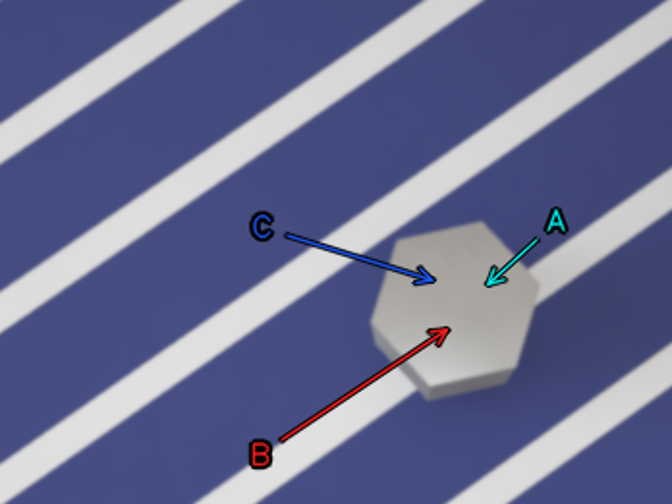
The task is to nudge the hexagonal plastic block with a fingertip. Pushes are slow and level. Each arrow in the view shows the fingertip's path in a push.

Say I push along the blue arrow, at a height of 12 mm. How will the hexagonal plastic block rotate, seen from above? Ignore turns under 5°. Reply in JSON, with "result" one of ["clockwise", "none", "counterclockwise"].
{"result": "clockwise"}
